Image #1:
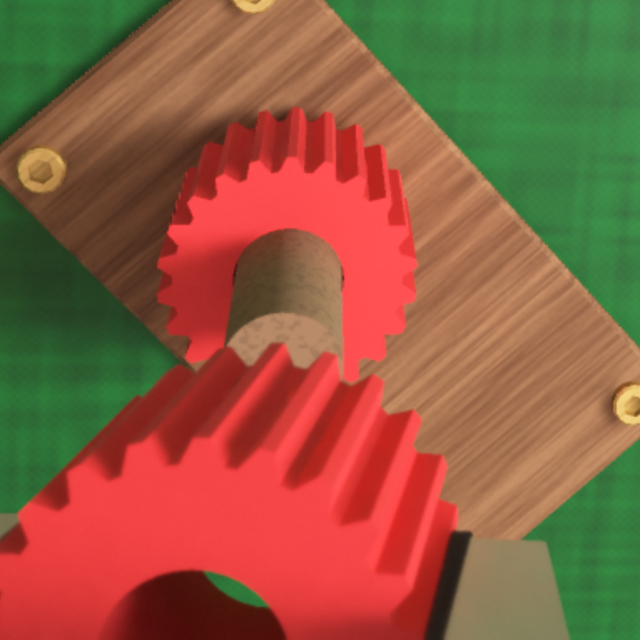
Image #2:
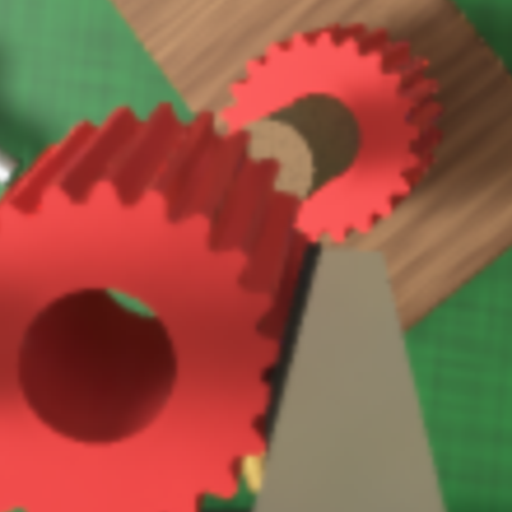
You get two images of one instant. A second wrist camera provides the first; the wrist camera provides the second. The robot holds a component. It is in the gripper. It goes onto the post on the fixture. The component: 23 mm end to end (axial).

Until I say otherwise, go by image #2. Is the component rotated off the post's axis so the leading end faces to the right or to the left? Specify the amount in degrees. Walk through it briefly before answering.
Leading end at (159, 252)
20 mm back along its center line: (106, 349)
If it were straight, that would be at (65, 313)
The difference has a component of 38.9 px to the right
At about 11.43 px/mm, that's 38.9 / 11.43 = 3.4 mm
Its back end leans asin(3.4 / 20) = 10° that way, so its leading end points to the left
Answer: Left, 10°

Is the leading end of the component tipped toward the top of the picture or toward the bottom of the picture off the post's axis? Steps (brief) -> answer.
Leading end at (159, 252)
20 mm back along its center line: (106, 349)
If it were straight, that would be at (65, 313)
The difference has a component of 35.9 px toward the bottom of the picture
At about 12.63 px/mm, that's 35.9 / 12.63 = 2.8 mm
Its back end leans asin(2.8 / 20) = 8° that way, so its leading end points toward the top of the picture
Answer: Up

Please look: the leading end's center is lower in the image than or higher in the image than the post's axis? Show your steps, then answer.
Leading end at (159, 252), post at (265, 169)
Gap along the axis ≈ 34.4 mm
Pushed straight on, it lands at (264, 184)
Its miss has a component of 15.3 px toward the bottom of the picture
Scale that way ≈ 8.2 px/mm
Offset = 15.3 / 8.2 = 1.9 mm
Answer: Lower
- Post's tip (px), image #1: (282, 369)
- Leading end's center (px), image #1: (269, 528)
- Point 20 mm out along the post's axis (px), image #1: (275, 464)
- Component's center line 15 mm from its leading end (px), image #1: (223, 612)
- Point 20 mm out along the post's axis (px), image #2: (211, 202)
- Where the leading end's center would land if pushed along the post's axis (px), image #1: (282, 352)
